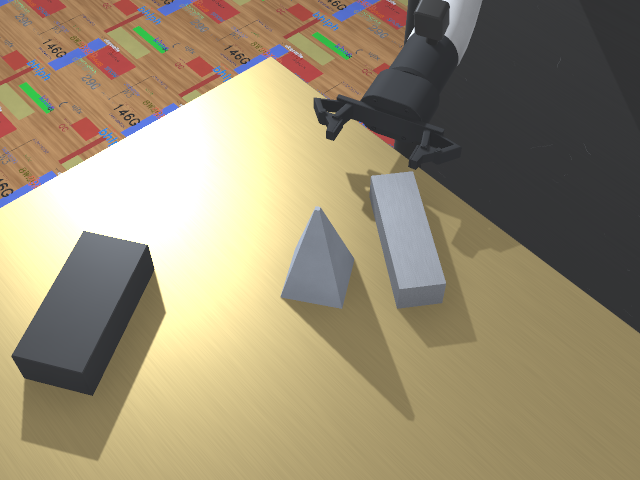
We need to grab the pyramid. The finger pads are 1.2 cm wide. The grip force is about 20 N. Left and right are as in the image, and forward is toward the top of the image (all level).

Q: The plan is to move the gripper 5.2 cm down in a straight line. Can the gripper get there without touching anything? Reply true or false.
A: false
